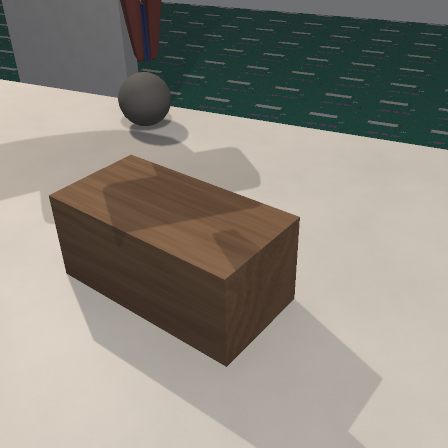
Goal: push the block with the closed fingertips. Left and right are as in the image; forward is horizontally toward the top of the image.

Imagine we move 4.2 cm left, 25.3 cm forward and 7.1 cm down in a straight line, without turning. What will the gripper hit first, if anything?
Nothing
